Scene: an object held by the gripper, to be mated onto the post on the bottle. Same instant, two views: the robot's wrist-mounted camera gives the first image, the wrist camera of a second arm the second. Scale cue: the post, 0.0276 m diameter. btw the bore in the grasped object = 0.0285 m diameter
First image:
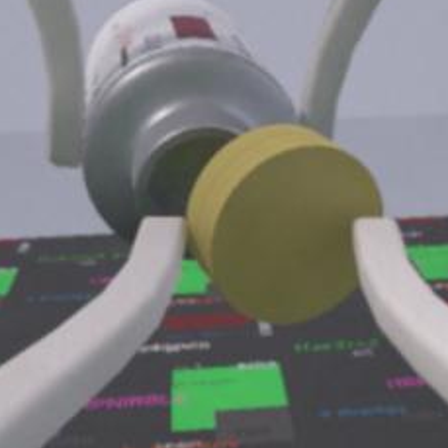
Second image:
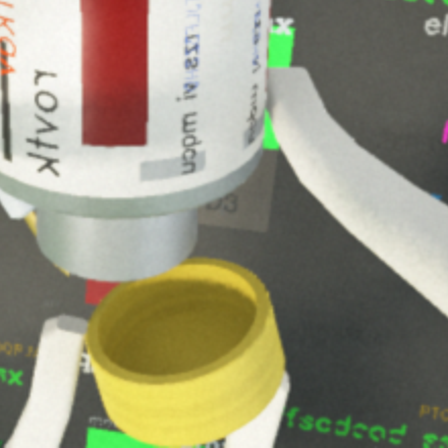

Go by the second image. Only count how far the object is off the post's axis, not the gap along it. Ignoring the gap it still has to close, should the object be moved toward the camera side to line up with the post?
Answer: No
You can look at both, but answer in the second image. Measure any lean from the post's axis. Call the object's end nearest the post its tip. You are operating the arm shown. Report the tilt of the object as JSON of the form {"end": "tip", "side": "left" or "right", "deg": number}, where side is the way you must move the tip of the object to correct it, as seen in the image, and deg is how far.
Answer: {"end": "tip", "side": "right", "deg": 14}
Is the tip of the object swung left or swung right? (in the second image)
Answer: It's swung left.
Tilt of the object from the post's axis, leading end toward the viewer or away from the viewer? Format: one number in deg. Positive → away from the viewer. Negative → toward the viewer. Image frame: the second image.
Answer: 0
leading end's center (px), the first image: [271, 210]
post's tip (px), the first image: [204, 191]
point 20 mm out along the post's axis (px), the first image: [217, 232]
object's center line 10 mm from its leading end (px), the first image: [294, 231]
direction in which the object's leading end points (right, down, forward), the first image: [-0.41, -0.28, 0.87]
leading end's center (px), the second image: [176, 315]
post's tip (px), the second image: [116, 234]
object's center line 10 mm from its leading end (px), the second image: [189, 362]
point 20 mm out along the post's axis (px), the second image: [116, 330]
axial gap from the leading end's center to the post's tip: 14.8 mm
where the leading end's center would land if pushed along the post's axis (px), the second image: [177, 242]
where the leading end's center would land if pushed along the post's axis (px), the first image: [258, 181]
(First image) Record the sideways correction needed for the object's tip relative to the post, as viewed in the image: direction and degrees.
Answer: Right, 13°
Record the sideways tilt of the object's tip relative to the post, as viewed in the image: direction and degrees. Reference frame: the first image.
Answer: Left, 13°
